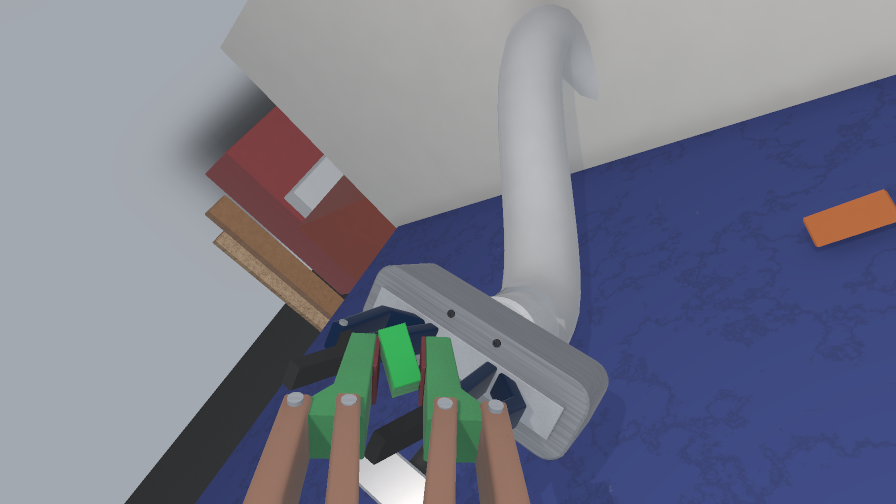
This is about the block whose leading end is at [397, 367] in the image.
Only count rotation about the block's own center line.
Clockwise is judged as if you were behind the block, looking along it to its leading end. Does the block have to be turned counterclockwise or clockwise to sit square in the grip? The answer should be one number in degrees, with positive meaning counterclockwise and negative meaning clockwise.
-20

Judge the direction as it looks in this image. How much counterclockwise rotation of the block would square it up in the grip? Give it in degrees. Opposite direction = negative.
-20

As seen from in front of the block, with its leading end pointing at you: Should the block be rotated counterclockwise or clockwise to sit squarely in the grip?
counterclockwise
